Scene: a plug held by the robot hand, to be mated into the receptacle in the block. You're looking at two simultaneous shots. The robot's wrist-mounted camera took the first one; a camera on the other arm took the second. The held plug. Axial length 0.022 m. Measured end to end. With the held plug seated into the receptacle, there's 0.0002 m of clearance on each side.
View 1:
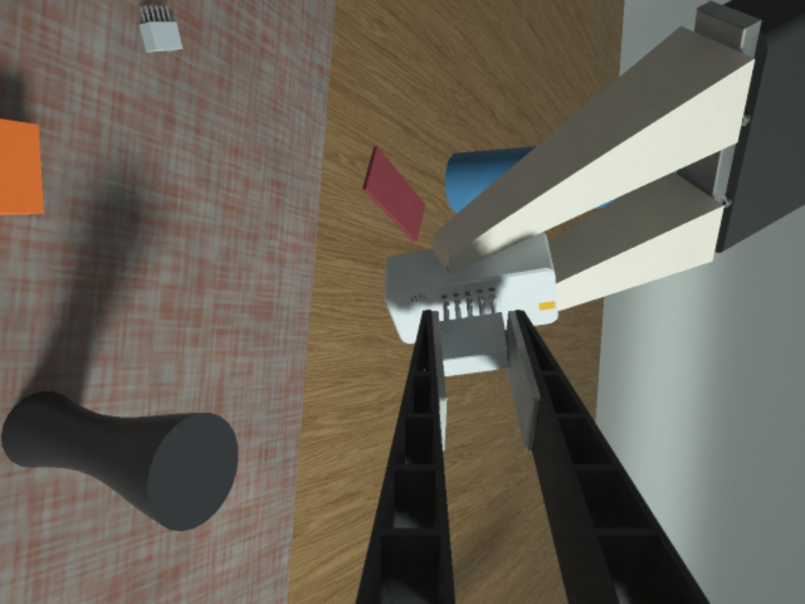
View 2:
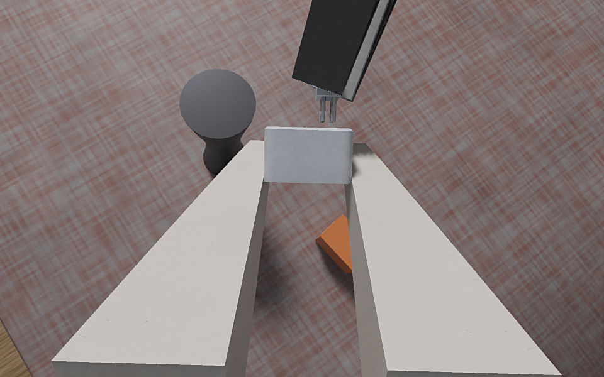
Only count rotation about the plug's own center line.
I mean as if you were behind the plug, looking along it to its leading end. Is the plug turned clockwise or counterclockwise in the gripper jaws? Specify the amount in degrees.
counterclockwise, 14°
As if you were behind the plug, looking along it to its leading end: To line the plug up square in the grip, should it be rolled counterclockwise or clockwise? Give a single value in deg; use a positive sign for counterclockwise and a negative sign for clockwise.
-14
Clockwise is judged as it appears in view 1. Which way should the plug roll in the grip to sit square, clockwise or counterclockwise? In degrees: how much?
clockwise, 14°
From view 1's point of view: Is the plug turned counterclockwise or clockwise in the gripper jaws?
counterclockwise
